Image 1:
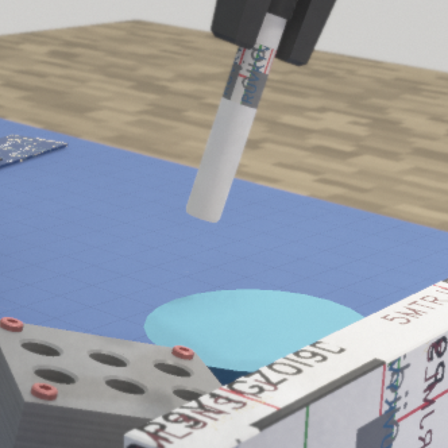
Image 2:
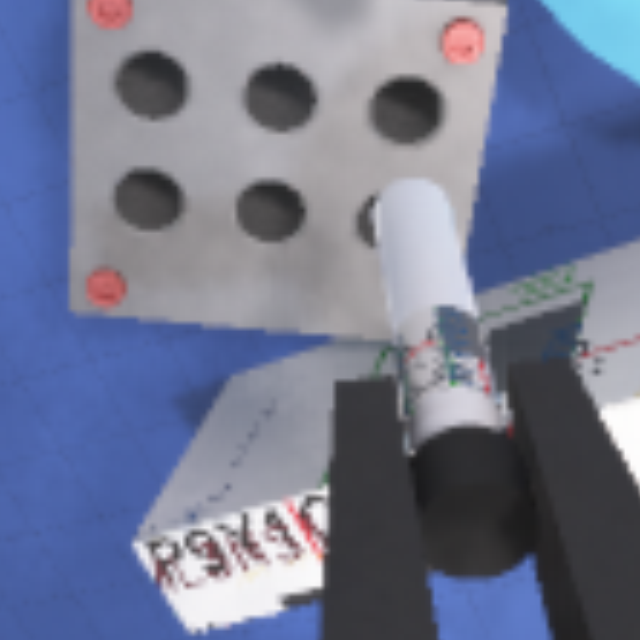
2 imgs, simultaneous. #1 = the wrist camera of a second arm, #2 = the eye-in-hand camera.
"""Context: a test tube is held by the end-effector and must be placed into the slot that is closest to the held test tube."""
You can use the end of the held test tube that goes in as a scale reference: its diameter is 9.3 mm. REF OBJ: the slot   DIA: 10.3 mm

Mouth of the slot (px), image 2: [406, 113]
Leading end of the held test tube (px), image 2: [410, 209]
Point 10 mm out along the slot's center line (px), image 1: [182, 333]
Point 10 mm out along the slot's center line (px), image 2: [408, 144]
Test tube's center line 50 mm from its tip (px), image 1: [264, 27]
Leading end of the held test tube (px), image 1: [201, 216]
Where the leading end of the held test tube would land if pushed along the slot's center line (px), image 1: [162, 359]
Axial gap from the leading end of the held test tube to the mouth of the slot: 40.5 mm
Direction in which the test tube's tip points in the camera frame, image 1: [-0.32, 0.90, 0.28]

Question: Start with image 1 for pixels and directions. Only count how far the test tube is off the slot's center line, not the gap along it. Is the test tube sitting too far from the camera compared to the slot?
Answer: Yes
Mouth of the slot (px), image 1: [173, 368]

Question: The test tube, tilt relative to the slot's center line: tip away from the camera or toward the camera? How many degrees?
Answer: Toward, 3°

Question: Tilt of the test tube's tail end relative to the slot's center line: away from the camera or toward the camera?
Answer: Away

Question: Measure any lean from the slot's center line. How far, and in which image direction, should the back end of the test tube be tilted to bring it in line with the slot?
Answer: 3° to the left
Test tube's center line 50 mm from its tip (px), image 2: [460, 451]
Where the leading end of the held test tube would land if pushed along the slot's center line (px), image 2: [401, 73]
